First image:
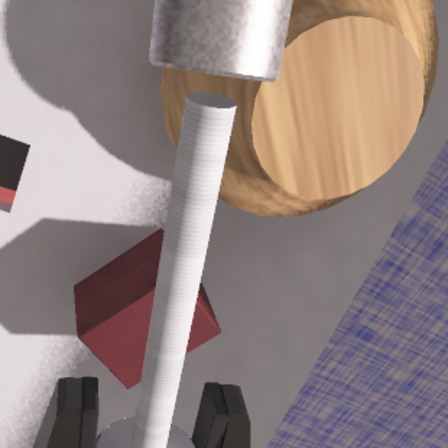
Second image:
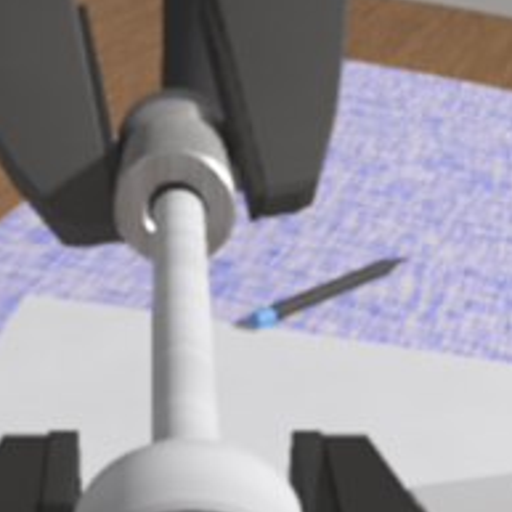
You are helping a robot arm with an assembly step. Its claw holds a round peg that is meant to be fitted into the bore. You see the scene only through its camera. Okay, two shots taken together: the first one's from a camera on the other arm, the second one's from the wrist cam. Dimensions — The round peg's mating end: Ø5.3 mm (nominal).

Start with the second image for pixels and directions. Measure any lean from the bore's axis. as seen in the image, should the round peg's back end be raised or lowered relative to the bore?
it should be raised.
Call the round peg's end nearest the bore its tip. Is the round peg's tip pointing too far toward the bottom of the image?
No
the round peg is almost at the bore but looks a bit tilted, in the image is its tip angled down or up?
its tip is angled up.
